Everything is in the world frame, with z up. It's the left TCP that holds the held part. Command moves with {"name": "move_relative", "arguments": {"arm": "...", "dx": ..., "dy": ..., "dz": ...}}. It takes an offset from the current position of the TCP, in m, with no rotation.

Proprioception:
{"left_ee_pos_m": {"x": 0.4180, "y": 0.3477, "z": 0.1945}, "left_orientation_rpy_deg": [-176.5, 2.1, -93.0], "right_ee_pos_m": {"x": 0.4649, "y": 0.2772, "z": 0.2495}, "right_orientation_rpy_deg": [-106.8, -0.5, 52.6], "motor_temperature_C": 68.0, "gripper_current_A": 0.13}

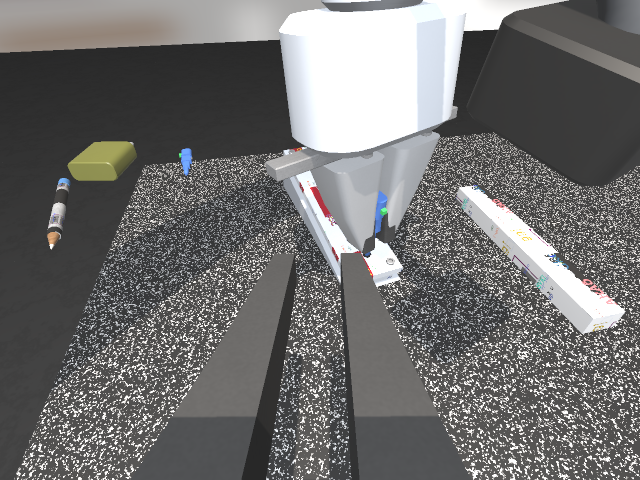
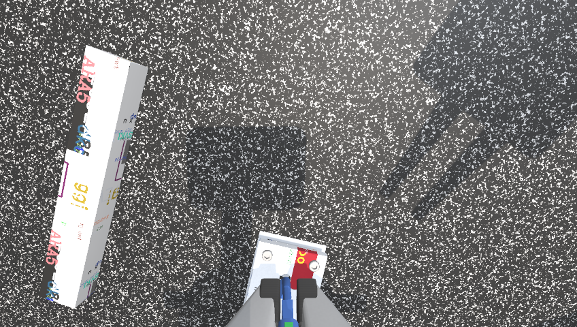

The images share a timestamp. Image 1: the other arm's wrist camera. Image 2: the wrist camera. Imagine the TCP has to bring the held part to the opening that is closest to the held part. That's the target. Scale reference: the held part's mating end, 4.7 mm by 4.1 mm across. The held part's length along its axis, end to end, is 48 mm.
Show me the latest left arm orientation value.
[-176.5, 2.1, -93.0]

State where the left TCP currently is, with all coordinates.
{"x": 0.4180, "y": 0.3477, "z": 0.1945}
